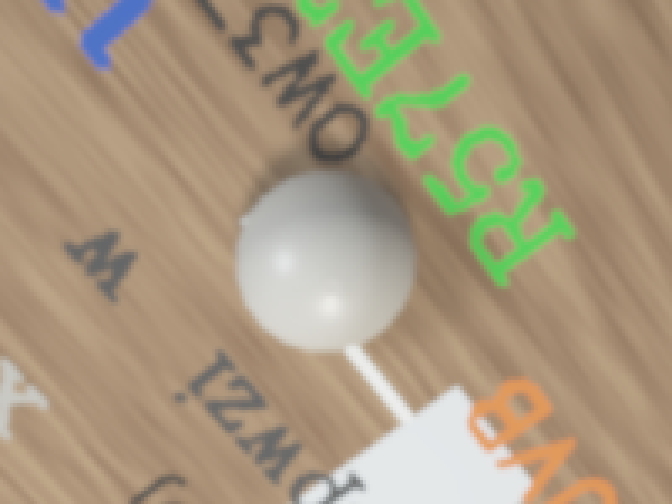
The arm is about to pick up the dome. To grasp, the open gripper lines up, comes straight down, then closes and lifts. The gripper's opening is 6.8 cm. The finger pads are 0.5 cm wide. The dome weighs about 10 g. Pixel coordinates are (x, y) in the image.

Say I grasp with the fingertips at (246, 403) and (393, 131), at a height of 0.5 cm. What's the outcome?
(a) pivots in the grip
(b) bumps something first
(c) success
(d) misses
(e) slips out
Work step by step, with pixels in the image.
Way in: clear.
The fingers overlap it by 1.5 cm from their tips.
Width at the pads: 3.8 cm
Once gripped, the pads press on it about 15° from head-on.
Weight: about 10 g
Center of mass: (328, 271), 0.1 cm horizontally from the middle of where it's gripped
The pads can hold that.
Answer: c
